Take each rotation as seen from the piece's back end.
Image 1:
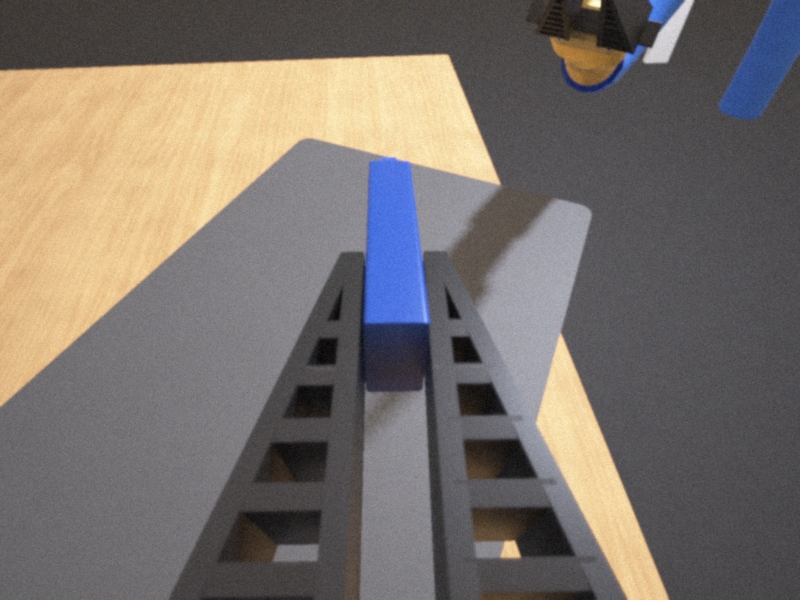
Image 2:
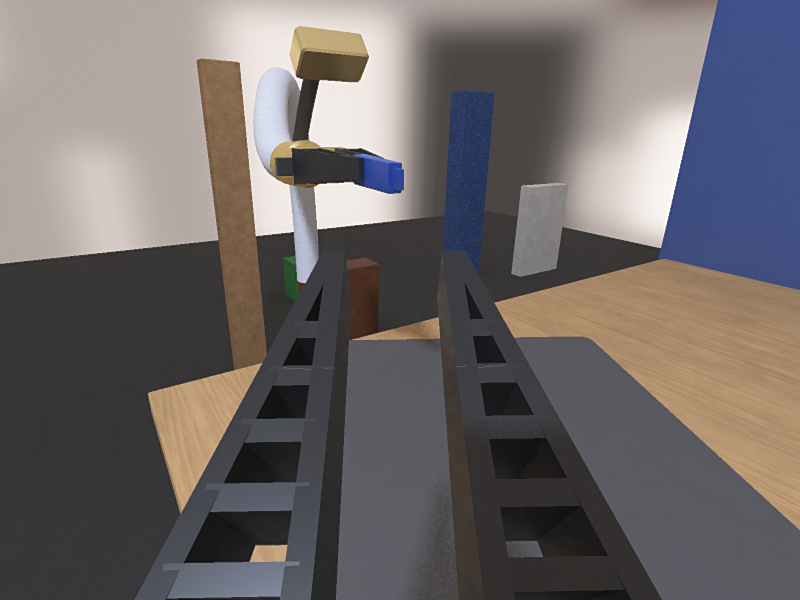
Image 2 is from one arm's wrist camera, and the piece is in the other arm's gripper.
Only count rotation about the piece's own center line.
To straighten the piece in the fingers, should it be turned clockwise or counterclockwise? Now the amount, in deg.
Counterclockwise, 2°
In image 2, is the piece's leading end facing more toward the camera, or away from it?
Toward
